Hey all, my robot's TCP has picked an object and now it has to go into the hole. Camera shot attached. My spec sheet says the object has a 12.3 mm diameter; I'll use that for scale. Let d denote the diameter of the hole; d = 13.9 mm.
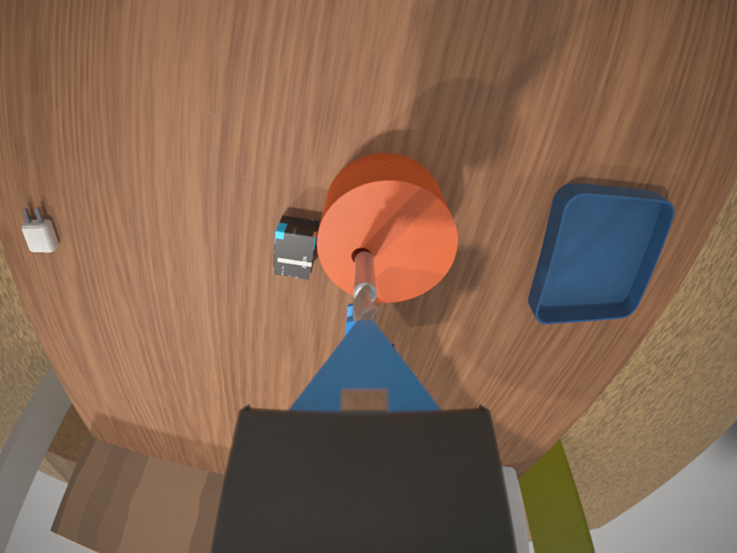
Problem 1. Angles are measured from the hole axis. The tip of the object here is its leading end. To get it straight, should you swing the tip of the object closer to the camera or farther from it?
closer
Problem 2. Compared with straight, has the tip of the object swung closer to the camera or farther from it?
farther
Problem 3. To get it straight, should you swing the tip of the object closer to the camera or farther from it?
closer
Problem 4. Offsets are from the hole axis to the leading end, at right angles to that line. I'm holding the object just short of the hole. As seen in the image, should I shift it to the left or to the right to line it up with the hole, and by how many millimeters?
To the left, 1.9 mm
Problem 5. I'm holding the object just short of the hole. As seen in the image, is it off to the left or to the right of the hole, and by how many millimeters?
To the right, 1.9 mm
